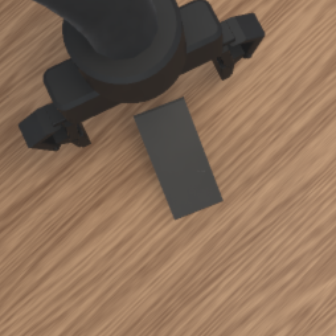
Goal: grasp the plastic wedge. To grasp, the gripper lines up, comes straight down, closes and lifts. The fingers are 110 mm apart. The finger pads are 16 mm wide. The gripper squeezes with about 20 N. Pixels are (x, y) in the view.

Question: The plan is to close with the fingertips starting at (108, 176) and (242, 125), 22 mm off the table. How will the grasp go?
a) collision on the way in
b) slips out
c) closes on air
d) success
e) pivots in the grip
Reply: d
